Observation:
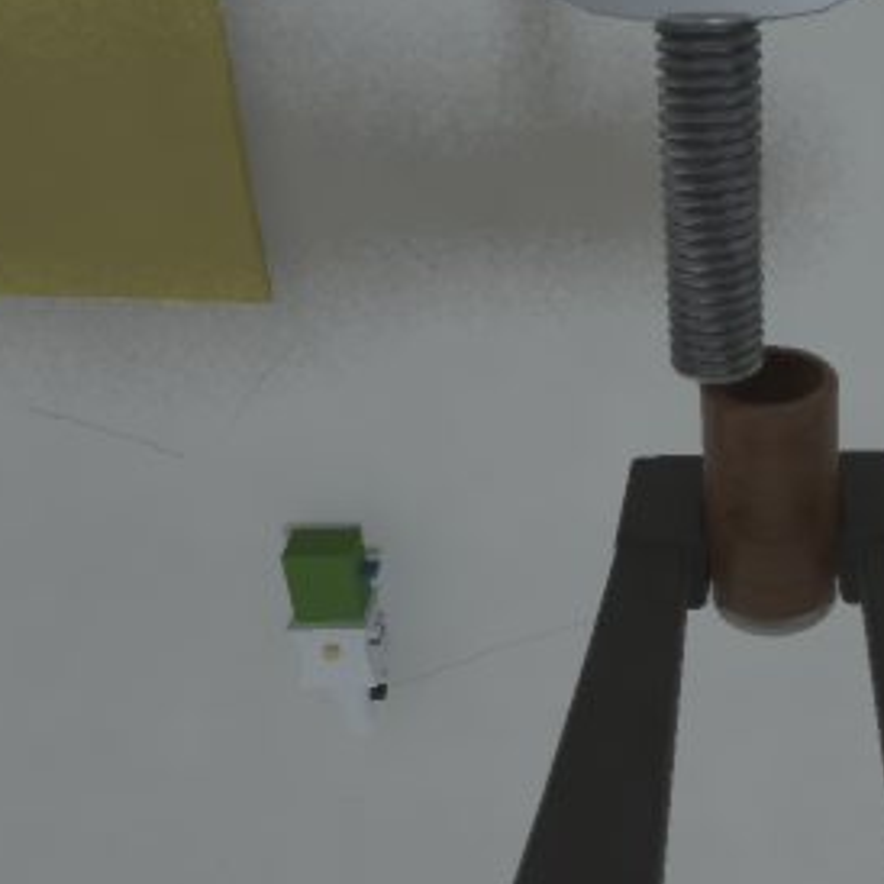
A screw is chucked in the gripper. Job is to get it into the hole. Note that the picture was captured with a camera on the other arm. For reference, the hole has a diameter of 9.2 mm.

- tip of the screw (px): (717, 362)
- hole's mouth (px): (769, 376)
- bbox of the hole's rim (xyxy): [714, 350, 823, 405]
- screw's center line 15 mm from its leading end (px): (712, 192)
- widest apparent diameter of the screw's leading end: 92 px
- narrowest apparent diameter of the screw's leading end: 44 px
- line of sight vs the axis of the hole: 60°
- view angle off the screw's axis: 61°
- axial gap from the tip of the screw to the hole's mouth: 0.9 mm
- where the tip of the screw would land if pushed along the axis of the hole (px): (717, 371)

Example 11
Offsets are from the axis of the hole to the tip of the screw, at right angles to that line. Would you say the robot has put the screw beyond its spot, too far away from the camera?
Yes

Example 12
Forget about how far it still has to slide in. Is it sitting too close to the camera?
No

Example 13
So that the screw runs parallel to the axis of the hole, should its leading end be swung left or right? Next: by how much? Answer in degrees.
1° right
